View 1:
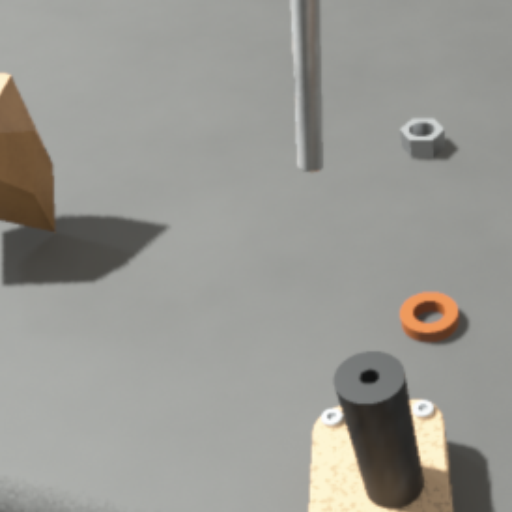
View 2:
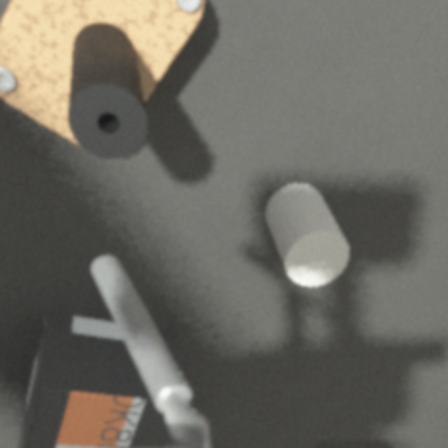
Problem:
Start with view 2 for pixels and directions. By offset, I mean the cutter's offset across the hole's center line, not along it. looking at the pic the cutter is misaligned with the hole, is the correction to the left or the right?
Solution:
to the right
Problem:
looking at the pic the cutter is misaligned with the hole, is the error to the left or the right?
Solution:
to the left
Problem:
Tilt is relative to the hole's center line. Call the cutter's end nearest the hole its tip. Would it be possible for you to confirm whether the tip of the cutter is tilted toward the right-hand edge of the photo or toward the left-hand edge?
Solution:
It is tilted toward the left-hand edge.
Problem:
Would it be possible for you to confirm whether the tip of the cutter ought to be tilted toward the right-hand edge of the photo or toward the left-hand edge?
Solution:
It ought to be tilted toward the right-hand edge.
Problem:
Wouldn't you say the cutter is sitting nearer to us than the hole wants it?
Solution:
Yes
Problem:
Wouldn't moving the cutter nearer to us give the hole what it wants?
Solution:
No
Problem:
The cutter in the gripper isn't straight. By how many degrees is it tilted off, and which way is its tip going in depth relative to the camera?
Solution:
3°, tip away from the camera
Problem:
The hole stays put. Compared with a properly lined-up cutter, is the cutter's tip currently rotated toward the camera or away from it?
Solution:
The tip is rotated 3° away from the camera.
